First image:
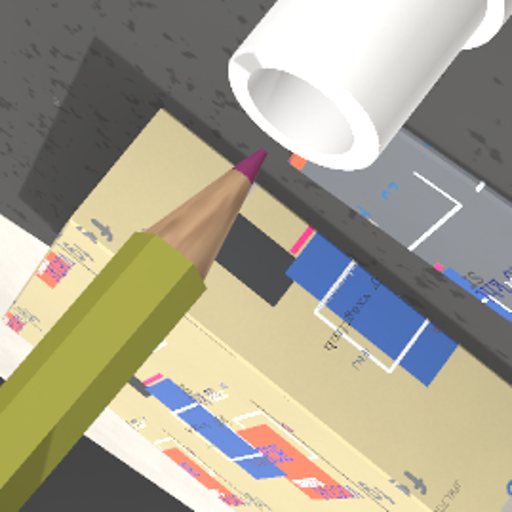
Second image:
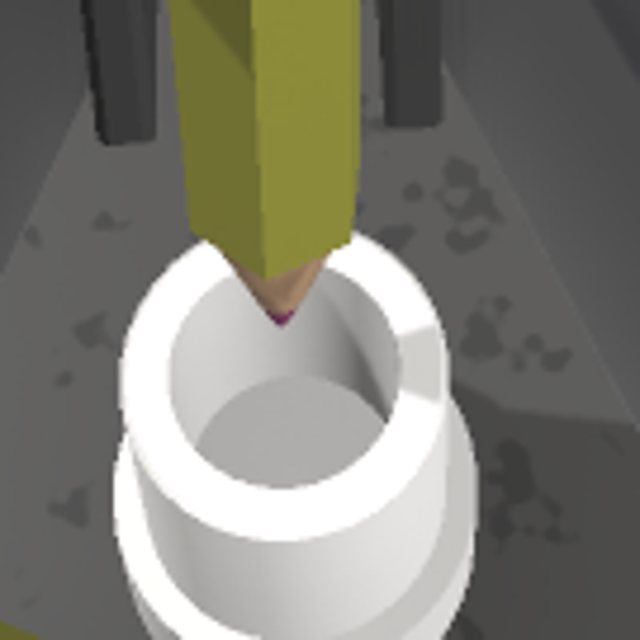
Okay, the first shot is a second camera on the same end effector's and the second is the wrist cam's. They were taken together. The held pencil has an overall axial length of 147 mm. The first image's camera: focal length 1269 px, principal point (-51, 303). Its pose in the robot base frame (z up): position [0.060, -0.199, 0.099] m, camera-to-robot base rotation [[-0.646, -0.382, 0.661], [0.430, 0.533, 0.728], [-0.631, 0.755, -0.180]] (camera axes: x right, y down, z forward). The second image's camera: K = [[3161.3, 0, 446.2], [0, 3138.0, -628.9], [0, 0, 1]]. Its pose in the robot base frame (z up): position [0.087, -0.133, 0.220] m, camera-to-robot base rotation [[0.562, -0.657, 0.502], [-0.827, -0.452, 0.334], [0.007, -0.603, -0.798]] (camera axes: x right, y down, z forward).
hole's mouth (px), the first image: (299, 112)
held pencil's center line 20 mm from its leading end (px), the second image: (274, 165)
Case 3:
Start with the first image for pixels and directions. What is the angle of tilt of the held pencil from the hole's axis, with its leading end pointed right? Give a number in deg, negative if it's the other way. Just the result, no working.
1.9
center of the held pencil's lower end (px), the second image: (281, 318)
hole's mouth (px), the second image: (284, 371)
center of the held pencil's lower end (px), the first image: (263, 151)
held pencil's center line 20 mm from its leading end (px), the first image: (151, 282)
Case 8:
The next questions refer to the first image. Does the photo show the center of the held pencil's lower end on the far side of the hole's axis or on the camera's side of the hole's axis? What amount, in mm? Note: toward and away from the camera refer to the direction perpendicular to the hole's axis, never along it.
1.1 mm to the far side
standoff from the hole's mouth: 5.8 mm
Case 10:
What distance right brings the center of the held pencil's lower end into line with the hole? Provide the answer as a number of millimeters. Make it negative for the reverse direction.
0.4
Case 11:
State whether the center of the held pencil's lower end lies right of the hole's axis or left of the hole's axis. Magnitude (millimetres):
0.4 mm left
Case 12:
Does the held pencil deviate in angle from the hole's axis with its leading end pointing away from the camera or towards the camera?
towards
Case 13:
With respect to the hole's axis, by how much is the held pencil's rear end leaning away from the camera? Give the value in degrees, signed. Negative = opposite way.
2.7
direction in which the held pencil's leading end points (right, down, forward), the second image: [-0.02, 0.65, 0.76]
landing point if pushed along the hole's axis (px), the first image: (293, 113)
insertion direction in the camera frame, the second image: [-0.01, 0.60, 0.80]
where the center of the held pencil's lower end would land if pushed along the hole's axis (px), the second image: (284, 353)
